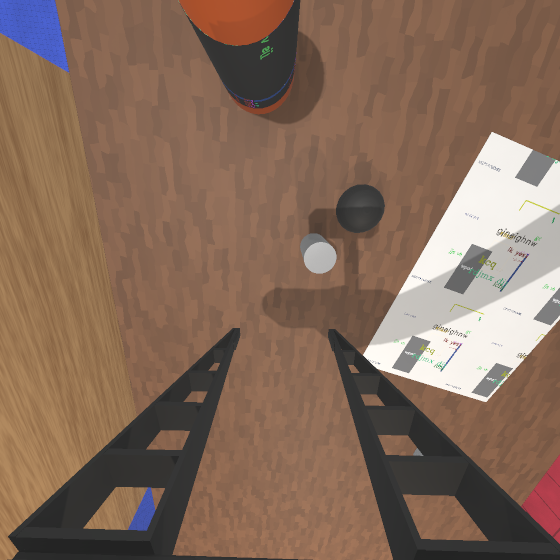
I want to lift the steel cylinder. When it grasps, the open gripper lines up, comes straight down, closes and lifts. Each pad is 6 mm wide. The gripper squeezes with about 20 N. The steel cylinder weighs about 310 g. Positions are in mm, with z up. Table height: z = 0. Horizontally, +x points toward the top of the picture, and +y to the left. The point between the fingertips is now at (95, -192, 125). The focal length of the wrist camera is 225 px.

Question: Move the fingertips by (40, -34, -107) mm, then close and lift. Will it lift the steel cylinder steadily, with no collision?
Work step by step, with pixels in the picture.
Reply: Open fingertips: (287, 246) and (344, 246)
Their height above the table: 18 mm
Way in: clear.
The fingers overlap it by 38 mm from their tips.
Width at the pads: 29 mm
Once gripped, the pads press on it head-on.
Weight: about 310 g
Center of mass: (316, 251), 4 mm horizontally from the middle of where it's gripped
The pads can hold that.
Answer: Yes
